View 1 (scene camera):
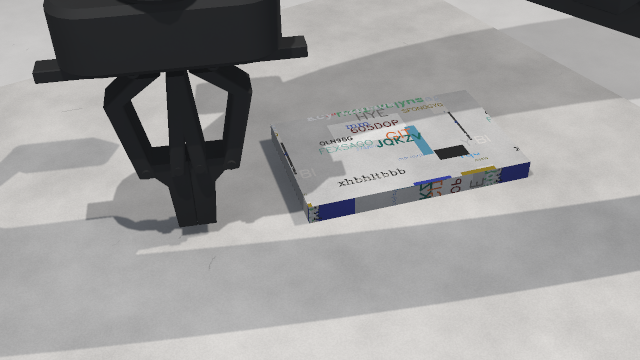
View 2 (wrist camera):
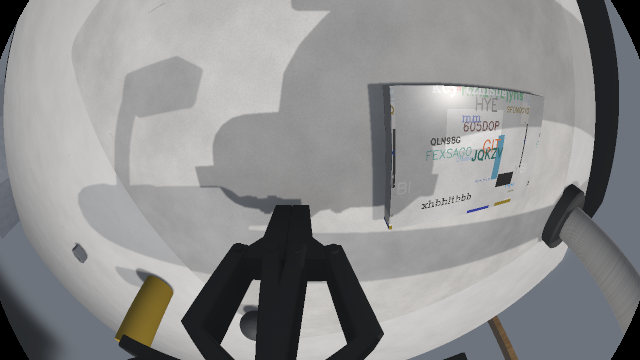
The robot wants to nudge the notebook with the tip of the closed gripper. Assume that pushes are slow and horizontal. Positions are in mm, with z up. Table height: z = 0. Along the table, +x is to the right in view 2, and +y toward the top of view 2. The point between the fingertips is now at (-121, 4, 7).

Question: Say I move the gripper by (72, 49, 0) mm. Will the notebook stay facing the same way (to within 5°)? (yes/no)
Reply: no

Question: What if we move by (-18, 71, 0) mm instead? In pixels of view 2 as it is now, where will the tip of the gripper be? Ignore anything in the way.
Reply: (248, 88)

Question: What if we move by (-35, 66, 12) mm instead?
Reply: (204, 107)

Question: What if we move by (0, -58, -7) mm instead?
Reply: (299, 270)
